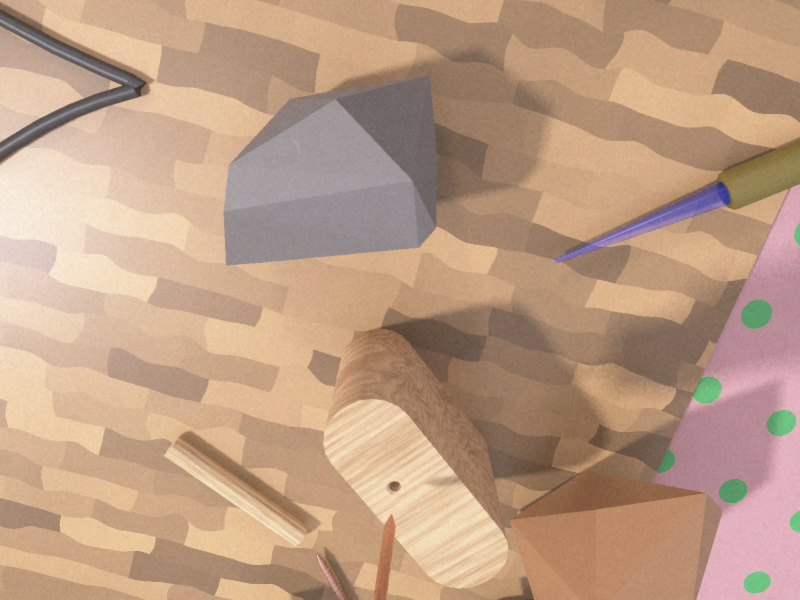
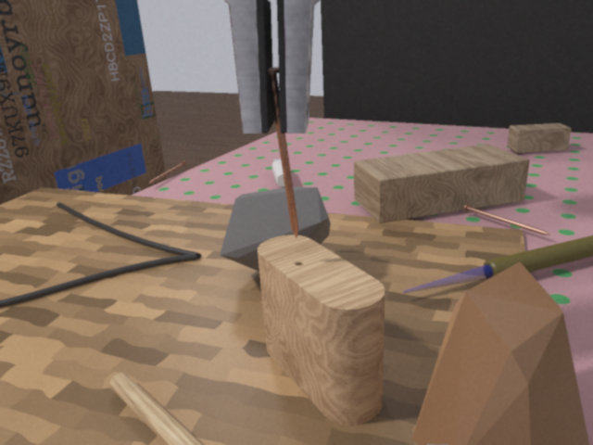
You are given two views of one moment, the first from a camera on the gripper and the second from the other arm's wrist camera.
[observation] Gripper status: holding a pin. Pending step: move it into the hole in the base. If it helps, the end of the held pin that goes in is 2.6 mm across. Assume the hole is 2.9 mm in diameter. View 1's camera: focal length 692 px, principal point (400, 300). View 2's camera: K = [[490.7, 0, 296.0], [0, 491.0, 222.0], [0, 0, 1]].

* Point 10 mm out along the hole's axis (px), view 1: (394, 513)
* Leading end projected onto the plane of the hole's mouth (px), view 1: (392, 489)
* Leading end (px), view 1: (391, 514)
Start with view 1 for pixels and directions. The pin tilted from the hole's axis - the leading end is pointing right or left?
Right
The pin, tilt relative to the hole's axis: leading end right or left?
Right
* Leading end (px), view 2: (296, 237)
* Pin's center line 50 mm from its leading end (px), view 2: (275, 91)
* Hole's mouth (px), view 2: (299, 262)
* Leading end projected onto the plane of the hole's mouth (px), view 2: (297, 263)
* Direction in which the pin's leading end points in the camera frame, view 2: [0.13, 0.88, 0.45]
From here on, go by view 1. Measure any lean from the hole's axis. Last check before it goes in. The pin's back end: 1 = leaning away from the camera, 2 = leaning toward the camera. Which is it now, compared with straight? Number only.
1
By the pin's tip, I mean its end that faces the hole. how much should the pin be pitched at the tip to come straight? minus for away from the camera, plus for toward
-4°
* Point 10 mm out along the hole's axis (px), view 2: (298, 237)
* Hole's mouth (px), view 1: (394, 487)
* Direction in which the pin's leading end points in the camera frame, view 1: [0.08, -0.39, 0.92]
